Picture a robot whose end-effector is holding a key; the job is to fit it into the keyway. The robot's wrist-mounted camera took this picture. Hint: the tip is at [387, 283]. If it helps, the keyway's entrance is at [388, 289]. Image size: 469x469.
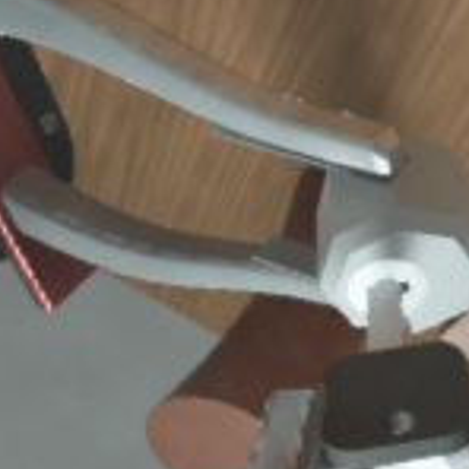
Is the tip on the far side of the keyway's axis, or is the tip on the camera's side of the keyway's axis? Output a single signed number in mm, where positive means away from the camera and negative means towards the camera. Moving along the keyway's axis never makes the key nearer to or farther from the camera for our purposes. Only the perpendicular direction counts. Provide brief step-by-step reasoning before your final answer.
Tip at [387, 283], keyway at [388, 289]
Gap along the axis ≈ 2.2 mm
Pushed straight in, it lands at [386, 274]
Its miss has a component of 15.5 px towards the camera
Scale that way ≈ 4.56 px/mm
Offset = 15.5 / 4.56 = 3.4 mm
Answer: -3.4
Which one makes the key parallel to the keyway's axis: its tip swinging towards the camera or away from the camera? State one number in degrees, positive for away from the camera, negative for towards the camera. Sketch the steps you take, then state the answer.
If it were straight, the key would be seen about 44° from end-on
It's seen about 33° from end-on
Its tail end leans 44 - 33 = 11° towards the camera, so its tip points away from the camera
Answer: -11
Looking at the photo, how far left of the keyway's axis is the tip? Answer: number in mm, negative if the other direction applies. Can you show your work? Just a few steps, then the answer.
Tip at [387, 283], keyway at [388, 289]
Gap along the axis ≈ 2.2 mm
Pushed straight in, it lands at [386, 274]
Its miss has a component of 0.4 px left
Scale that way ≈ 6.32 px/mm
Offset = 0.4 / 6.32 = 0.1 mm
Answer: +0.1
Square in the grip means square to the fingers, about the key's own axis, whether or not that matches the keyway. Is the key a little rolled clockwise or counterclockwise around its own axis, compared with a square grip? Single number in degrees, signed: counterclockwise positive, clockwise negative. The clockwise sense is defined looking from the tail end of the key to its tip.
+10
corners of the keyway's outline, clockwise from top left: [365, 287], [408, 280], [410, 291], [367, 298]
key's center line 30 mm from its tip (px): [398, 409]
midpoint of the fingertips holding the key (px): [399, 408]
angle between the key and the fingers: 15°
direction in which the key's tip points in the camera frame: [-0.09, -0.60, 0.80]
